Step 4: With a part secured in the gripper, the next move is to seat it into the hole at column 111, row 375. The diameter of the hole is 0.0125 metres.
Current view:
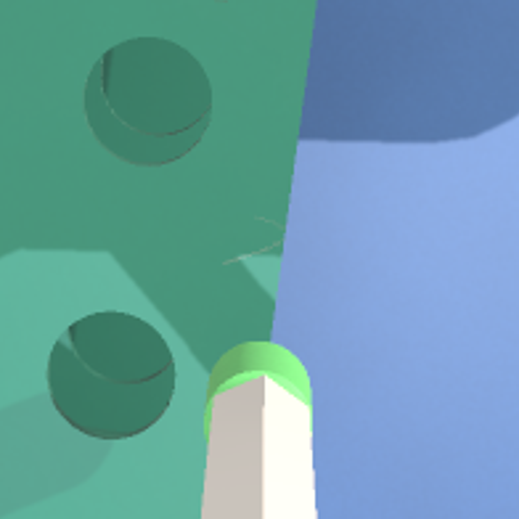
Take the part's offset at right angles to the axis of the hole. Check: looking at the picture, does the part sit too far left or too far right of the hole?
Too far right
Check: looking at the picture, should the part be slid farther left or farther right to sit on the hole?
Farther left
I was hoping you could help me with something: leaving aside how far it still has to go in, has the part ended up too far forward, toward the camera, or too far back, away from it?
forward
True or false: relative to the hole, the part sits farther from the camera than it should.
False
